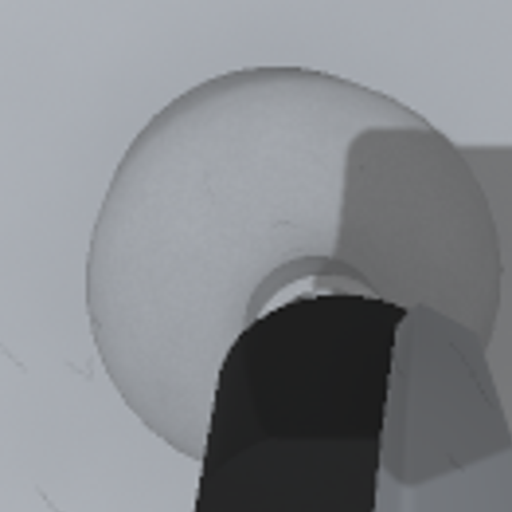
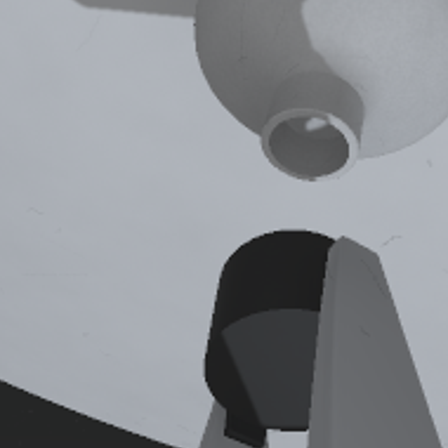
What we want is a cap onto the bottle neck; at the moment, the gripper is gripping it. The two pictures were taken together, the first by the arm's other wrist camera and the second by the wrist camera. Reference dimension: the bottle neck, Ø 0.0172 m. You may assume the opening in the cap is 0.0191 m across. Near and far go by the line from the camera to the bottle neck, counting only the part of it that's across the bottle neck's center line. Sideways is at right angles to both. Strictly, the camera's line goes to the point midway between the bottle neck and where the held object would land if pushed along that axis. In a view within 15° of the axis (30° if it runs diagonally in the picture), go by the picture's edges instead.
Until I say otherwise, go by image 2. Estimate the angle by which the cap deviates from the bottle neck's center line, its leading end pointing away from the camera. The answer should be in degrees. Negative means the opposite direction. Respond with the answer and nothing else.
19
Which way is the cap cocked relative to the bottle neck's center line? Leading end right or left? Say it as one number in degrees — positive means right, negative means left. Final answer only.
-6
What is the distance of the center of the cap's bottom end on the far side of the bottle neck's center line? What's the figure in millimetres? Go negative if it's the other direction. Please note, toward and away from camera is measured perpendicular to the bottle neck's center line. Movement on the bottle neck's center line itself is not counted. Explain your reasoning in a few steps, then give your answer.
Image 2: leading end at [293, 291], bottle neck at [308, 147]
Image 1: leading end at [341, 397], bottle neck at [325, 348]
Let g be the gap along the axis, d the offset away from image 2's camera, and s the offset to the right in image 2
s ≈ 2.7 mm
In image 2 it looks 21.3 mm out along the axis: 0.7 g + 0.72 d - 0.01 s = 21.3
In image 1 it looks 4.6 mm out along the axis: 0.32 g - 0.81 d - 0.5 s = 4.6
Solving: g = 27.0 mm, d = 3.3 mm
Answer: 3.3
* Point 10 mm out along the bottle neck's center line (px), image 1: [338, 375]
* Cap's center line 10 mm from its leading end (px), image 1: [340, 471]
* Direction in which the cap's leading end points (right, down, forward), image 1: [0.00, -0.34, 0.94]
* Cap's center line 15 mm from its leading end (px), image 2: [292, 360]
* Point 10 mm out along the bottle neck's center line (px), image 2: [299, 189]
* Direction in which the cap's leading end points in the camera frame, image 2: [0.00, -0.34, 0.94]
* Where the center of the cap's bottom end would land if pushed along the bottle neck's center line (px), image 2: [320, 164]
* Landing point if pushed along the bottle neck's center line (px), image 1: [306, 318]
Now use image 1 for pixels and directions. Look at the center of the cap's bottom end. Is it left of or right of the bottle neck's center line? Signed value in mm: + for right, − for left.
-0.6
